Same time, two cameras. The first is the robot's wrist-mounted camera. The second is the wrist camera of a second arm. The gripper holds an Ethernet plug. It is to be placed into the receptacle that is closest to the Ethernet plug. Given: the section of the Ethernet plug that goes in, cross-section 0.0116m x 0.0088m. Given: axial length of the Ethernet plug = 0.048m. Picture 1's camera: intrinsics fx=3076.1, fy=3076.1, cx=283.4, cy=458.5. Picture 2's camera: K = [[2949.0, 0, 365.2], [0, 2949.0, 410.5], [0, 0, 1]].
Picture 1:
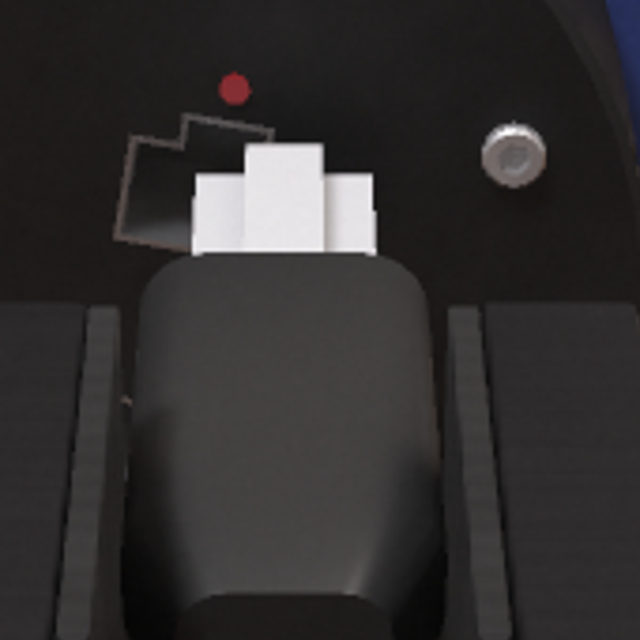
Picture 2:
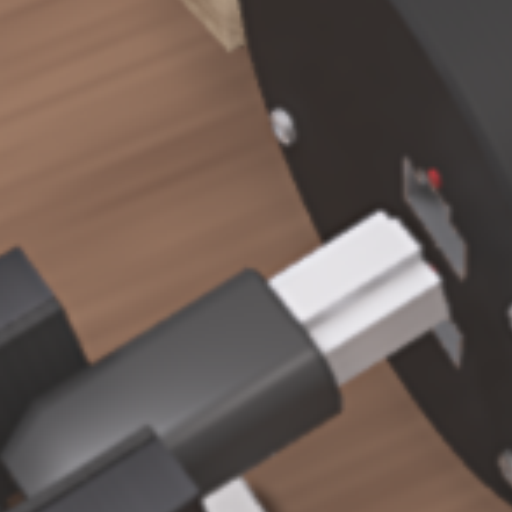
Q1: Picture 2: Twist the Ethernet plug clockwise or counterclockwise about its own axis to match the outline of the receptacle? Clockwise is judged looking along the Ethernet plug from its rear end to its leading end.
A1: clockwise
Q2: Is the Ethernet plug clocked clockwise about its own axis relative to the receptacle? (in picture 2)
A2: no
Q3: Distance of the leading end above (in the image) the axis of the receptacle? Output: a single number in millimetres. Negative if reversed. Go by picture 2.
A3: -3.2
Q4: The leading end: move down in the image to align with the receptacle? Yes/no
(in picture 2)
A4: no
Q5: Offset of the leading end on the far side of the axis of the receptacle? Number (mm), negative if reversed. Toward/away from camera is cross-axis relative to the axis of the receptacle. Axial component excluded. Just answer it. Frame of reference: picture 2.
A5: -3.9
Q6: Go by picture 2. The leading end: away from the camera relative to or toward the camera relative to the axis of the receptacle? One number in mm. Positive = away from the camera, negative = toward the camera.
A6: -3.9
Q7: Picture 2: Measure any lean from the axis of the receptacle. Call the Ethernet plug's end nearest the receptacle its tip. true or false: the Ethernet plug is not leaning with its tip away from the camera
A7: true
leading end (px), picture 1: [283, 217]
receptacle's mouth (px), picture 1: [214, 203]
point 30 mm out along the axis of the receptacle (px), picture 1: [186, 397]
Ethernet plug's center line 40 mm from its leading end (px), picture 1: [283, 565]
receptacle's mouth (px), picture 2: [434, 220]
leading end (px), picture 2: [416, 262]
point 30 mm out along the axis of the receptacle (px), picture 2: [190, 342]
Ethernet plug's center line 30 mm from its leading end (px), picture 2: [178, 412]
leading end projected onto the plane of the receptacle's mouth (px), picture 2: [457, 242]
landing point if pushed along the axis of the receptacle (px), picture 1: [286, 188]
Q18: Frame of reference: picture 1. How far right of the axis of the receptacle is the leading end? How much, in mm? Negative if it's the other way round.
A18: 4.8
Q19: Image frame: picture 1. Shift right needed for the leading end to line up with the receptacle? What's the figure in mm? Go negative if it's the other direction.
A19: -4.8
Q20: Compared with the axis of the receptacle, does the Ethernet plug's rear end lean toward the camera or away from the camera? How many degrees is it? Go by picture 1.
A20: away, 6°
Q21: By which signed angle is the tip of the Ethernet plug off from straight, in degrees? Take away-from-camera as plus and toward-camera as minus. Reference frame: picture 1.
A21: -6°
